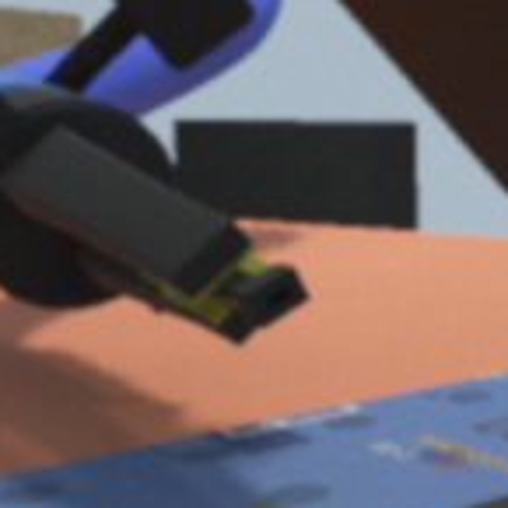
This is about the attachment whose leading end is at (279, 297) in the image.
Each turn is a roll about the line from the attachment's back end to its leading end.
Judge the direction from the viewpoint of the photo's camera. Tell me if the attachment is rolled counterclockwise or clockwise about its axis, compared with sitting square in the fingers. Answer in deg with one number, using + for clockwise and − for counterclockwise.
+15

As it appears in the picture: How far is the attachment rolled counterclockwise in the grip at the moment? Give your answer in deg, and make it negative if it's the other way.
-15

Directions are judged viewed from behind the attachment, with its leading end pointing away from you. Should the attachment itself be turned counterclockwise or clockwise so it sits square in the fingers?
clockwise
